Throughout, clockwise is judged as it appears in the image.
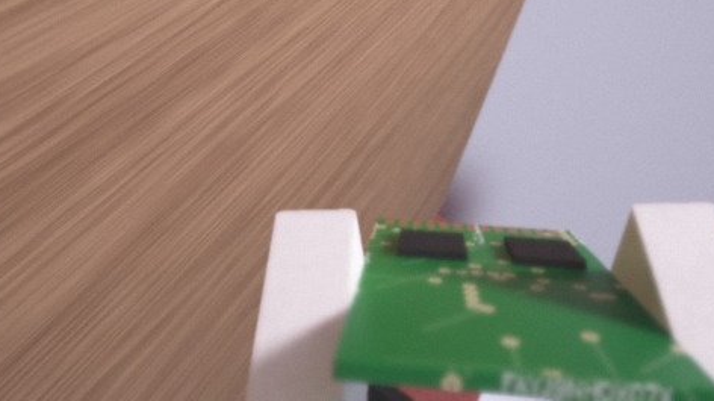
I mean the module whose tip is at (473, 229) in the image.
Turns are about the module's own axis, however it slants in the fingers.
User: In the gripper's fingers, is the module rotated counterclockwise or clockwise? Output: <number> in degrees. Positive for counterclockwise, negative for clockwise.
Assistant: -4.7
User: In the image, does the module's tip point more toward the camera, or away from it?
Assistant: away
